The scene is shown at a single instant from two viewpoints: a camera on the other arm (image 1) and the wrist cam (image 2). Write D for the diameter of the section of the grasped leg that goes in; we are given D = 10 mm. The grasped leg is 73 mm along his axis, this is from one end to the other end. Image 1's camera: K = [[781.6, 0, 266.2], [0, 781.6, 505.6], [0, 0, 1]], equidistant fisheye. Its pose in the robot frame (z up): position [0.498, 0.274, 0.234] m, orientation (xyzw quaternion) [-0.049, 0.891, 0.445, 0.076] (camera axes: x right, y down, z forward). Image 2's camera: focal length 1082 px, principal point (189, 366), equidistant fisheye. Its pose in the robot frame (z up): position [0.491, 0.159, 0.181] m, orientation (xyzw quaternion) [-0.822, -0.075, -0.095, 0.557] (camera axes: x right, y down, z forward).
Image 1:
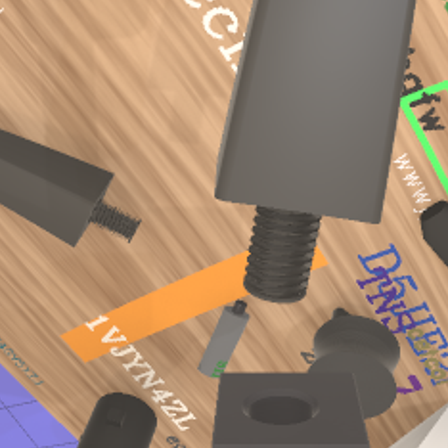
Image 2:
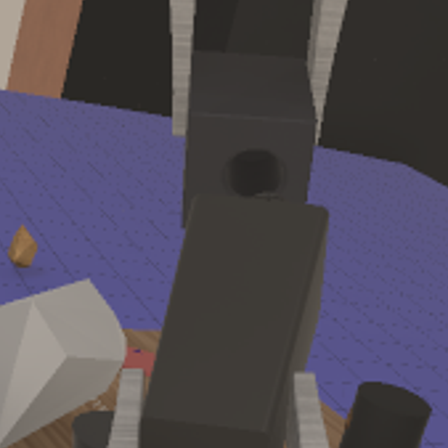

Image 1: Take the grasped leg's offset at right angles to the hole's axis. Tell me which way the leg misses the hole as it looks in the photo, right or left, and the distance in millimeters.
Left, 1.2 millimeters
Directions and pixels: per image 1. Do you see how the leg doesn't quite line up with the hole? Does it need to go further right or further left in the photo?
It needs to go further right.
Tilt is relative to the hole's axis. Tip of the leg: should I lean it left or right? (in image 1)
Right.
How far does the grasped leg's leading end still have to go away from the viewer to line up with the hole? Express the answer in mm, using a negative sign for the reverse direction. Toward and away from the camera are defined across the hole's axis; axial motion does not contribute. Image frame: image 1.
4.6
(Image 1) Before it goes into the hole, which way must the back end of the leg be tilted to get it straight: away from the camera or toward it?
The back end must be tilted 5° away from the camera.
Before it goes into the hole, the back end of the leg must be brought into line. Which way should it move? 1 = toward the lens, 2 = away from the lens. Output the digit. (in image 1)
2
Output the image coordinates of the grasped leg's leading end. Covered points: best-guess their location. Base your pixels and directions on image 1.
(274, 290)
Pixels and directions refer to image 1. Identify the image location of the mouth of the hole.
(280, 405)
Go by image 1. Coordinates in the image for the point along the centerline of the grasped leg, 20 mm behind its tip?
(298, 165)
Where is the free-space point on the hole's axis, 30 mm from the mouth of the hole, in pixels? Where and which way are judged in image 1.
(282, 234)
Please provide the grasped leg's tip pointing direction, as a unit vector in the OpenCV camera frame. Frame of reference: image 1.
[-0.16, 0.75, 0.64]
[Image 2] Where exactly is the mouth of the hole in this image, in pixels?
(254, 176)
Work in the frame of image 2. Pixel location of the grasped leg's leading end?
(268, 216)
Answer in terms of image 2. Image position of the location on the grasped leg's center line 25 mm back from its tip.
(251, 284)
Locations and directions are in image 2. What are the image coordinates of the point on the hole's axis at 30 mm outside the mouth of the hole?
(260, 260)
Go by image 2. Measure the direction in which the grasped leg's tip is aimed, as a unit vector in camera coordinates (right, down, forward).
[0.17, -0.55, 0.82]
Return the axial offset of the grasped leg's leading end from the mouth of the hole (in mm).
22.4 mm
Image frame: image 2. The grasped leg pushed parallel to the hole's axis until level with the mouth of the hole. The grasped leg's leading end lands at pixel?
(263, 156)
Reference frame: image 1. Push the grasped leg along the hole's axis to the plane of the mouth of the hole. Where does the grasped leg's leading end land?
(273, 418)
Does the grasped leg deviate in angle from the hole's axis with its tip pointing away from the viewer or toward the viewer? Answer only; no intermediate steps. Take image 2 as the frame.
away
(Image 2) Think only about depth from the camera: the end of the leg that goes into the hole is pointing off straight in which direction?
Away from the camera
